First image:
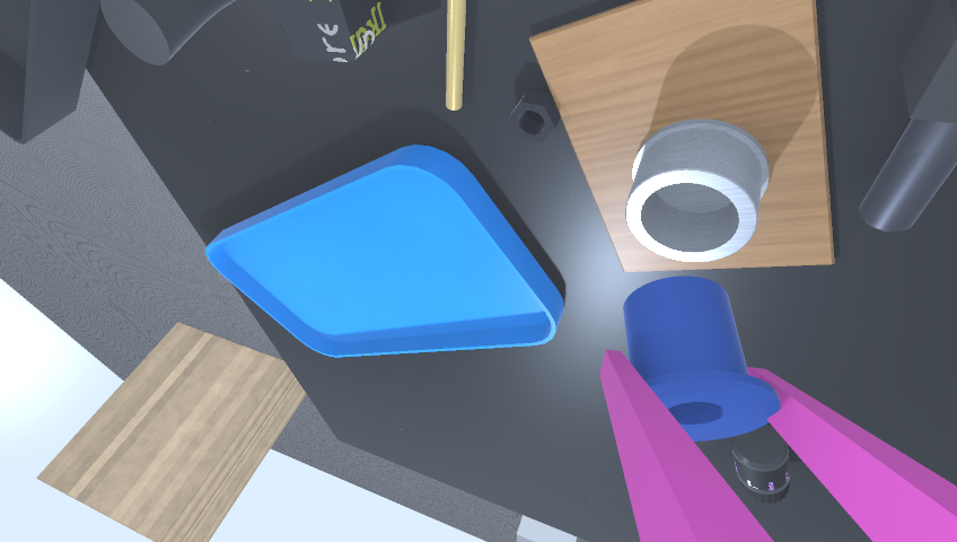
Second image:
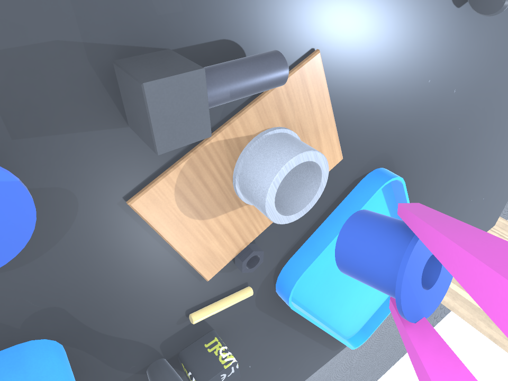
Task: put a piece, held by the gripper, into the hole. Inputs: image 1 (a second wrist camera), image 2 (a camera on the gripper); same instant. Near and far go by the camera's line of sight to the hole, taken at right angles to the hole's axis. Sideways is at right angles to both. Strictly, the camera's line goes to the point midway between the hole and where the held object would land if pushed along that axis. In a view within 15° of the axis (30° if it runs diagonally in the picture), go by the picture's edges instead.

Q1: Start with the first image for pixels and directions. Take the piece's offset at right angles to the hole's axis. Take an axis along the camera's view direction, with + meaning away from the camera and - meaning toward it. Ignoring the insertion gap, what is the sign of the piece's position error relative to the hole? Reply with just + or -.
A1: -

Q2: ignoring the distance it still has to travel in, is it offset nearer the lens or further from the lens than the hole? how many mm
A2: nearer the lens, 5.7 mm

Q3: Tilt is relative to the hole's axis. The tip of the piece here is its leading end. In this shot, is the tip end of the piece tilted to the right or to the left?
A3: It's tilted to the left.

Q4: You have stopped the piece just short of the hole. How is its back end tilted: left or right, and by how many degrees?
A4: Right, 18°

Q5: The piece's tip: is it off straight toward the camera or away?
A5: Toward, by 4°.

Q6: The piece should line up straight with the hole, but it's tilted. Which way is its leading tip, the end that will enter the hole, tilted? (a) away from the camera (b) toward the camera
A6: b
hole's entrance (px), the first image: (687, 219)
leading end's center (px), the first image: (674, 306)
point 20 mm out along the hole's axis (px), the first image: (678, 261)
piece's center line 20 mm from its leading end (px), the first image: (686, 370)
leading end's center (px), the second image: (357, 242)
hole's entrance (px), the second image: (299, 189)
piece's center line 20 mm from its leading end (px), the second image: (401, 259)
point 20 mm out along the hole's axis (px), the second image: (328, 210)
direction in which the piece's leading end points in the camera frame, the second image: [-0.61, -0.20, 0.77]
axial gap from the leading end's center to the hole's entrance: 42.6 mm
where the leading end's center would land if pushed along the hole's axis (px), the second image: (290, 191)
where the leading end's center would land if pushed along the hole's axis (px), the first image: (695, 207)

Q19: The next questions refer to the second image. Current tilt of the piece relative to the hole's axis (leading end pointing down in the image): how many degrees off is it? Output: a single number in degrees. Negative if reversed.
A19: +14

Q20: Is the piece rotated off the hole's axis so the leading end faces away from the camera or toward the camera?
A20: away

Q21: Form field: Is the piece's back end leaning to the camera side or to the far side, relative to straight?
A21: The back end leans 12° to the camera side.
